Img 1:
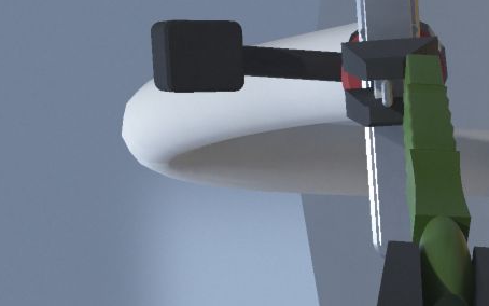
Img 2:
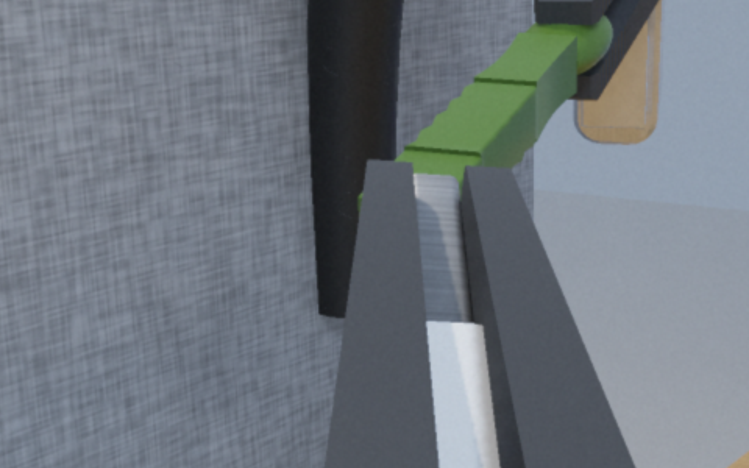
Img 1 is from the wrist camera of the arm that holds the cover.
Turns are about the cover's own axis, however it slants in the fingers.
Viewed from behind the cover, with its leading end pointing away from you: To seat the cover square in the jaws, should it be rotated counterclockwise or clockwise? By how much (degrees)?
0 degrees
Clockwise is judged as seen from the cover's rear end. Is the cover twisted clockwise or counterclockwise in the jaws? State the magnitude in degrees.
0 degrees
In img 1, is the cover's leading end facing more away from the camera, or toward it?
Away
